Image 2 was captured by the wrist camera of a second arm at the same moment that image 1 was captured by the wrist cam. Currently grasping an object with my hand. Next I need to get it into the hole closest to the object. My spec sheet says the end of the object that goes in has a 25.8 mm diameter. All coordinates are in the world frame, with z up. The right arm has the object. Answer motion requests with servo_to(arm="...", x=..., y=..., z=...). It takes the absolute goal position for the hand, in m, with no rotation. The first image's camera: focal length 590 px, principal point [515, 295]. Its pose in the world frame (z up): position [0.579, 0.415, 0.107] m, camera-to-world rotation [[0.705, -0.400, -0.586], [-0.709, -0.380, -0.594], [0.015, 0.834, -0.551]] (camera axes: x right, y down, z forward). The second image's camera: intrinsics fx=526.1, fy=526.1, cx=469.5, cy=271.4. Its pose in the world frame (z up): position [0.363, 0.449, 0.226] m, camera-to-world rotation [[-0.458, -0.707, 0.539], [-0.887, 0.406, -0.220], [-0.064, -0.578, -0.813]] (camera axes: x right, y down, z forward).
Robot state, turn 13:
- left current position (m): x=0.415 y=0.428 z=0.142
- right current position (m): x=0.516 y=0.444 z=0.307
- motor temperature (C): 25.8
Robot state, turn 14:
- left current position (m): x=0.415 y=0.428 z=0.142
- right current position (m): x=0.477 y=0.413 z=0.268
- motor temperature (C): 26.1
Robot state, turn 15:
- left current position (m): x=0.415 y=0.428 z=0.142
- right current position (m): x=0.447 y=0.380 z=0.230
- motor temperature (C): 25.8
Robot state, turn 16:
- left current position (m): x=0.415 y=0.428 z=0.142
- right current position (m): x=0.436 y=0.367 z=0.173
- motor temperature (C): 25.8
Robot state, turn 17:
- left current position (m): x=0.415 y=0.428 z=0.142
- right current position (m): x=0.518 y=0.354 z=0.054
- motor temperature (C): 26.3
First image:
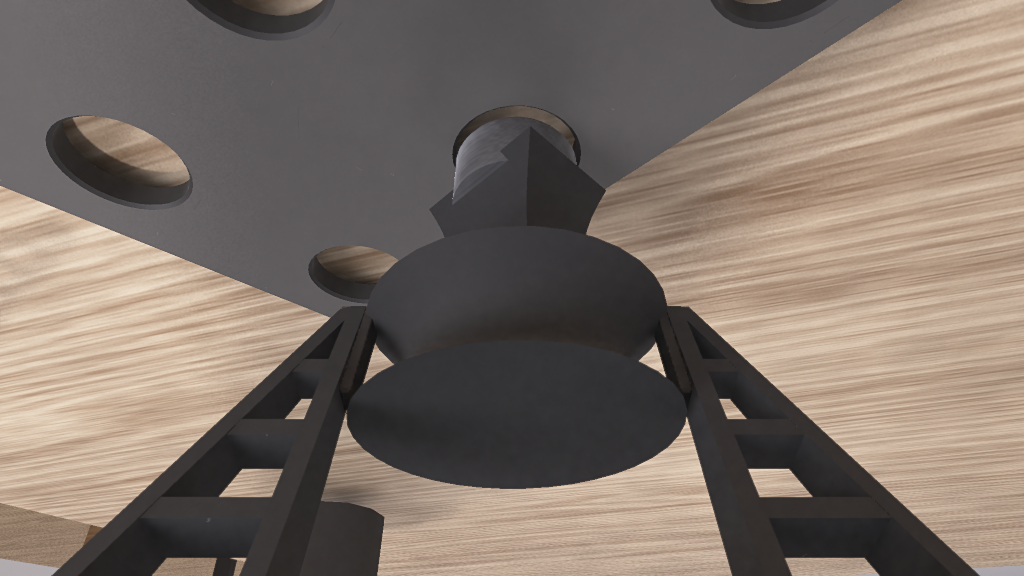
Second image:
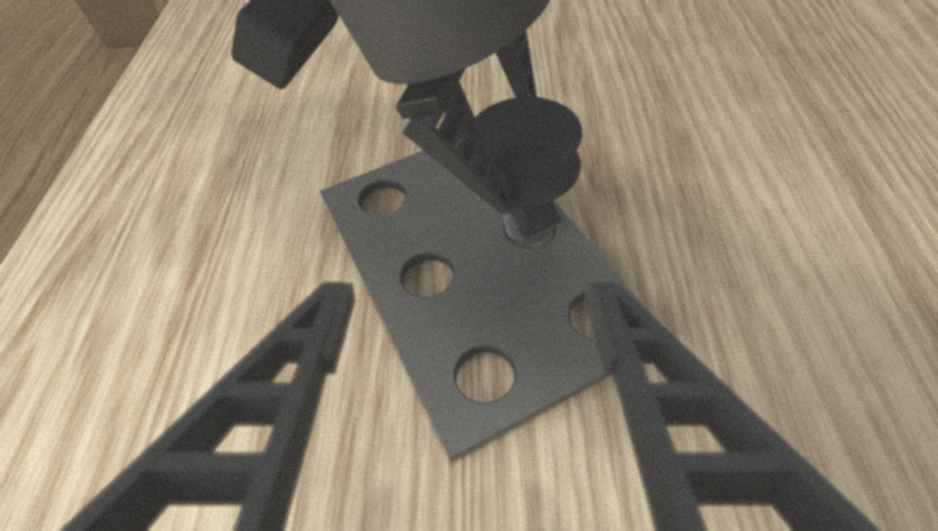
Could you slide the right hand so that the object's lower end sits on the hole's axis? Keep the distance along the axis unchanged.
servo_to(arm="right", x=0.518, y=0.354, z=0.054)
